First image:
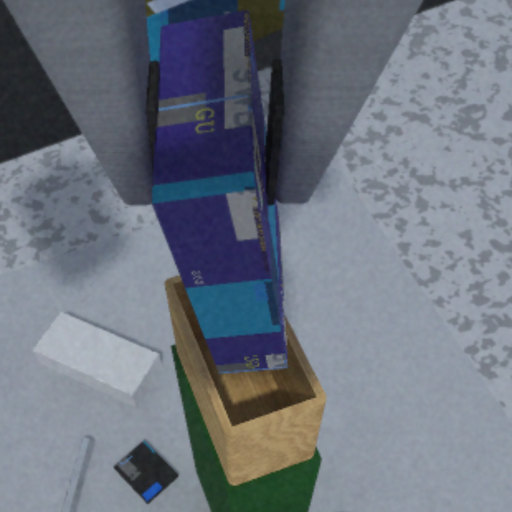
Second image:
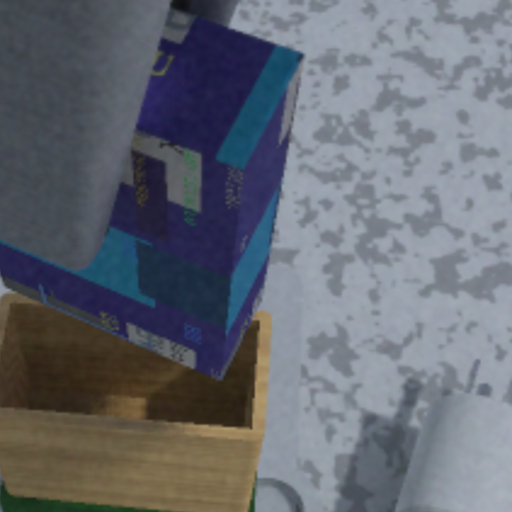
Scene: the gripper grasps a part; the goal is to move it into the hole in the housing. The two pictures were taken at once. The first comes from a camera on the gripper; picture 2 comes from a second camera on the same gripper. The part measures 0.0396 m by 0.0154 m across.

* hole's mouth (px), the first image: (240, 337)
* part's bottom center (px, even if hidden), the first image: (251, 297)
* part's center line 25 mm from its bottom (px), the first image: (235, 230)
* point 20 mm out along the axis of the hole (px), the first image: (239, 291)
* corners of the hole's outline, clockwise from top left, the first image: (172, 283), (248, 259), (317, 396), (232, 426)
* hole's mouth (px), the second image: (125, 362)
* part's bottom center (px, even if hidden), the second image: (131, 294)
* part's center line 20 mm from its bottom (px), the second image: (124, 231)
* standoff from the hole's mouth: 17.7 mm
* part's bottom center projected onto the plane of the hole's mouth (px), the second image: (134, 351)
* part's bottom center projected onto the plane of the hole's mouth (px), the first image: (251, 337)

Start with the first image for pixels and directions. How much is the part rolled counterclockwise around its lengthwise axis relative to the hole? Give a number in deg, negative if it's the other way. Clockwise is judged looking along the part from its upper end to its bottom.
-20

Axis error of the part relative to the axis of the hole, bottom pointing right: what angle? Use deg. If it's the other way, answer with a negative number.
+8

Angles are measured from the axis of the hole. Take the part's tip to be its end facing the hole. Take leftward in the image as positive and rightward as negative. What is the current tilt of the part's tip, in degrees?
-8°

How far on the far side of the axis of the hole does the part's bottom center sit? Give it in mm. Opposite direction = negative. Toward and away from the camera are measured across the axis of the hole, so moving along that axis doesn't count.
-0.2

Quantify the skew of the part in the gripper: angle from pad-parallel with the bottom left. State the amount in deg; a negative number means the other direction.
-10

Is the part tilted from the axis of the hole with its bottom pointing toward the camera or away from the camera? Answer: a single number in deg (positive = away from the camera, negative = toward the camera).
+3

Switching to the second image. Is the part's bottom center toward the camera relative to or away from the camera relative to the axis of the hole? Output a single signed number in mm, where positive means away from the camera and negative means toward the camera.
+2.2
